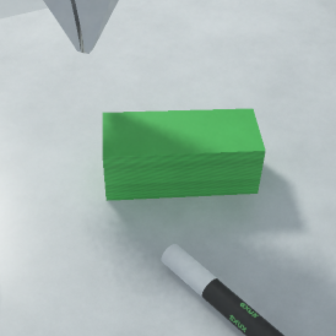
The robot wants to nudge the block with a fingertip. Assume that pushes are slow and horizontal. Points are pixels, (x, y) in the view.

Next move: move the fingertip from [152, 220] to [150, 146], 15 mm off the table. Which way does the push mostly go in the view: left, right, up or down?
up

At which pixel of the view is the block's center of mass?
[181, 153]

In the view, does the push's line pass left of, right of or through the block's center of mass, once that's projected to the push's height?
Left of it

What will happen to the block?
It slides, and turns clockwise by about 45° (seen from above).
